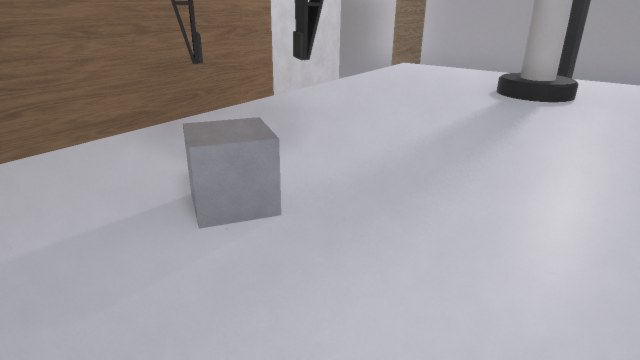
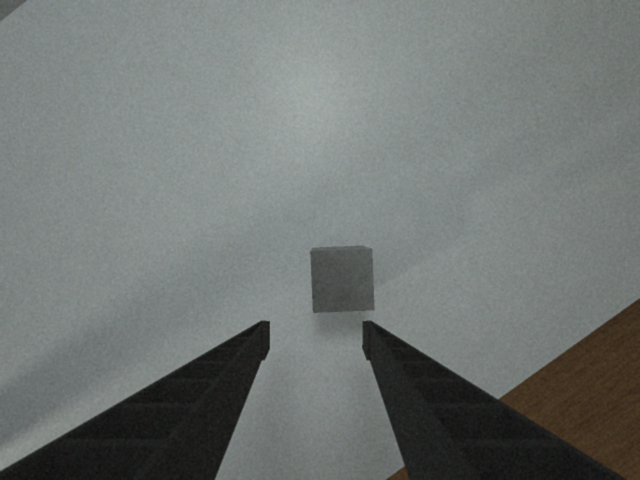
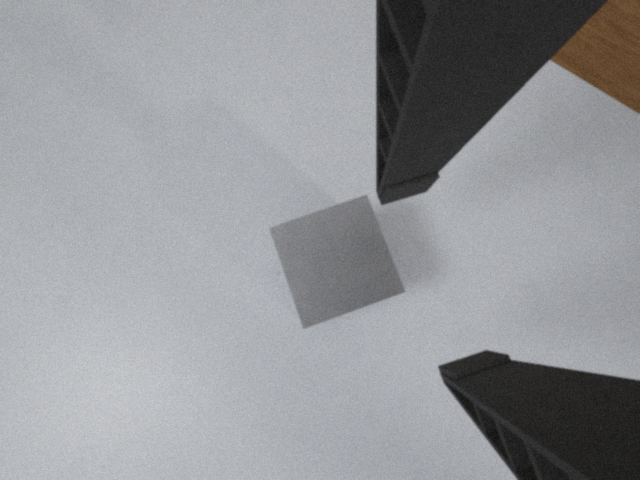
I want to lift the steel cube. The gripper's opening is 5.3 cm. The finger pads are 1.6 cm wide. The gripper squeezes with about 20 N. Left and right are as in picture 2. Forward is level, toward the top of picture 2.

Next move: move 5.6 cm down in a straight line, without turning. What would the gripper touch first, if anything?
The steel cube
